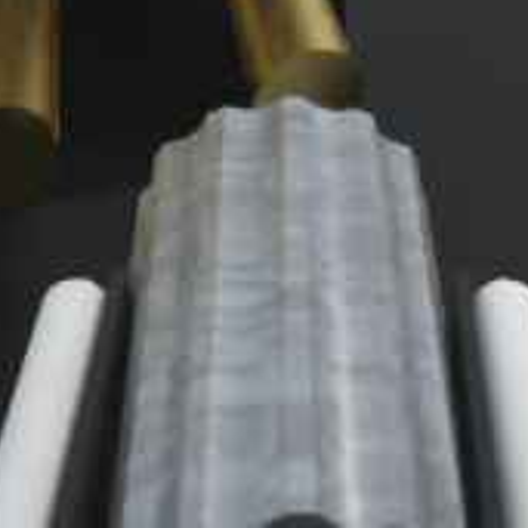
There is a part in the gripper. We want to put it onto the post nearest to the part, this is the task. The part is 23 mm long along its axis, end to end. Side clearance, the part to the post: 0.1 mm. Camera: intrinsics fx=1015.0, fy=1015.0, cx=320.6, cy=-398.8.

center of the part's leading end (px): (283, 203)
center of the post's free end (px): (310, 97)
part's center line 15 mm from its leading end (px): (286, 443)
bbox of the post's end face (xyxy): [256, 48, 362, 145]
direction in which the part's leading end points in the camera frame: [-0.04, -0.37, 0.93]
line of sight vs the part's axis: 52°
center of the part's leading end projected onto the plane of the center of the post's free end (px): (258, 110)
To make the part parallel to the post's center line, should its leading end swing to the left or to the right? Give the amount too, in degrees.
left, 13°
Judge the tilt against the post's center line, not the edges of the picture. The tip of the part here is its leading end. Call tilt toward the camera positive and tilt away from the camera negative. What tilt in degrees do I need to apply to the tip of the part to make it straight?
-6°
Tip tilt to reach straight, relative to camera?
6° away from the camera.
